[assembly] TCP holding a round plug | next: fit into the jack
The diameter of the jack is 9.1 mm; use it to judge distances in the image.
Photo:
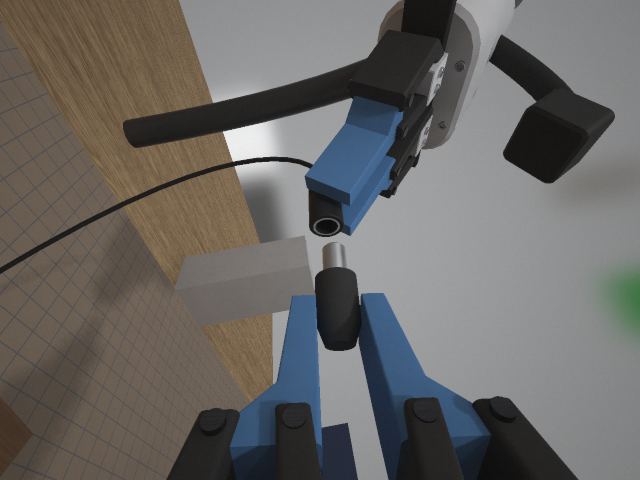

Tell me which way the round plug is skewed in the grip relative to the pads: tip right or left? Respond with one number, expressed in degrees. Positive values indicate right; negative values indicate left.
+1
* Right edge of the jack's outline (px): [337, 226]
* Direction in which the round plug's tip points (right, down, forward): [-0.03, -0.79, 0.61]
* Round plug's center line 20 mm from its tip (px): [336, 293]
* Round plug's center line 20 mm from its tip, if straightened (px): [337, 293]
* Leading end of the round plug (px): [333, 246]
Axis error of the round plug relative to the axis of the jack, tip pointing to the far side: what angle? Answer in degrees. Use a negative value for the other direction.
0
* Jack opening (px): [326, 226]
